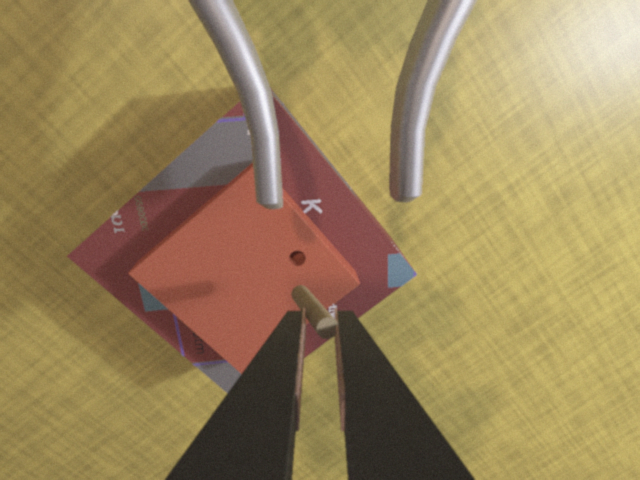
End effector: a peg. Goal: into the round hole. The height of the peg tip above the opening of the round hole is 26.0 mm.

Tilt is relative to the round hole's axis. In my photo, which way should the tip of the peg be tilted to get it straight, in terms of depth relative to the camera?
Toward the camera
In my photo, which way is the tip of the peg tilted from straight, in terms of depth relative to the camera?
Away from the camera
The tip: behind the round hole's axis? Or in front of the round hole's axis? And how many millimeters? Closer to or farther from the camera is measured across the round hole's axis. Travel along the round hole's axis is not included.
2.4 mm behind
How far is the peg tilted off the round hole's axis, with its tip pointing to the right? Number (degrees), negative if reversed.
-11
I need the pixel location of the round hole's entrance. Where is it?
[297, 258]
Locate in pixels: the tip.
[299, 293]
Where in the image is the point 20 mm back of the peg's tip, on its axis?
[314, 311]
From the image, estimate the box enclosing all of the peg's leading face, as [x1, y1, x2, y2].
[291, 285, 308, 302]
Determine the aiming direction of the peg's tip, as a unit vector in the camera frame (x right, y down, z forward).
[-0.26, -0.15, 0.95]
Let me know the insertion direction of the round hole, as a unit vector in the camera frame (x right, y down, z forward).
[-0.08, -0.35, 0.93]
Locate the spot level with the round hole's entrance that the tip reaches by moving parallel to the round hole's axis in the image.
[297, 263]
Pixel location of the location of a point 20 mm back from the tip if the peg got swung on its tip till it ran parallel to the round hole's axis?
[302, 324]
